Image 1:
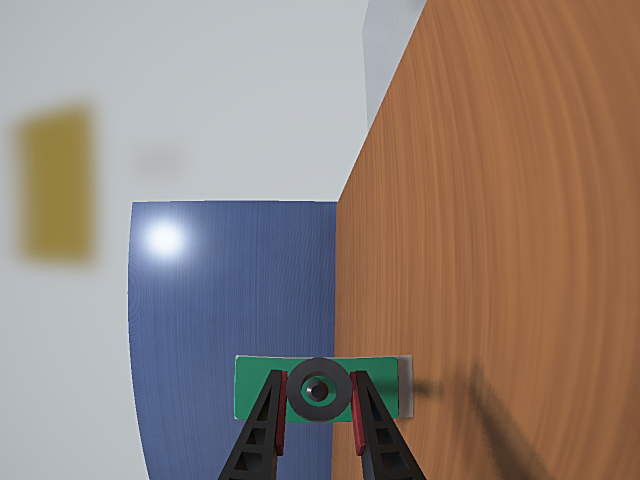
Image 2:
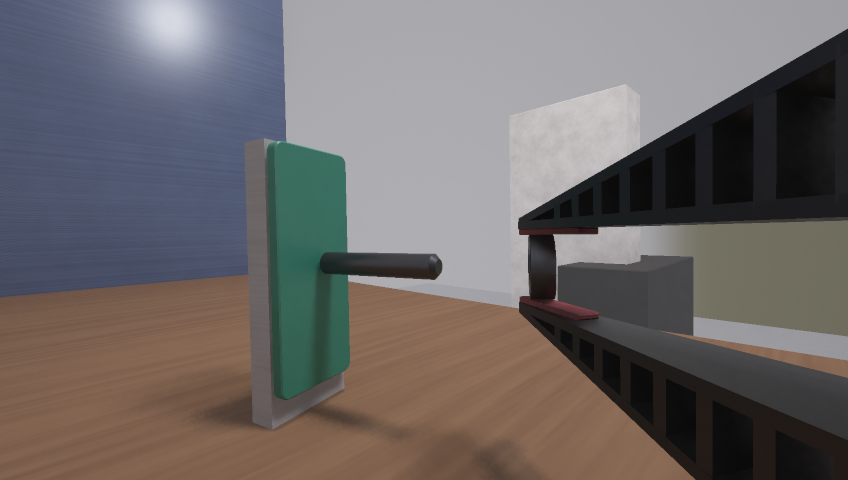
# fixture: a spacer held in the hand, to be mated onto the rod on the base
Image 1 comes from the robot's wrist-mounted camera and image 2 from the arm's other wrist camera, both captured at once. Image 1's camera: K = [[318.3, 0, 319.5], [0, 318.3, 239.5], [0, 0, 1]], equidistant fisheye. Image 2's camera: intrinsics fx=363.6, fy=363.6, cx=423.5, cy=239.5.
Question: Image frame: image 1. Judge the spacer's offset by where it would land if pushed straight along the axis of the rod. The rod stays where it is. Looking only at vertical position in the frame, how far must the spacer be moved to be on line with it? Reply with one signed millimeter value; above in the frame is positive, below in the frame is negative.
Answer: -2.5 mm

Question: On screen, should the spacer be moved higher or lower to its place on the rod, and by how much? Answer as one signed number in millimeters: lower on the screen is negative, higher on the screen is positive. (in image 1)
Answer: -2.5 mm

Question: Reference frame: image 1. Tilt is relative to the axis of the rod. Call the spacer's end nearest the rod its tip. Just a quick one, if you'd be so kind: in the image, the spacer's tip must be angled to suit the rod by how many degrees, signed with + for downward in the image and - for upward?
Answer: -15°

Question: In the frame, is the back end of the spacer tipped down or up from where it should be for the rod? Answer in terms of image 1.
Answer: up

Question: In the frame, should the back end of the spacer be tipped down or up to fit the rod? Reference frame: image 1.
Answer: down

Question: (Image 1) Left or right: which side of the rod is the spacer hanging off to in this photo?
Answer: left
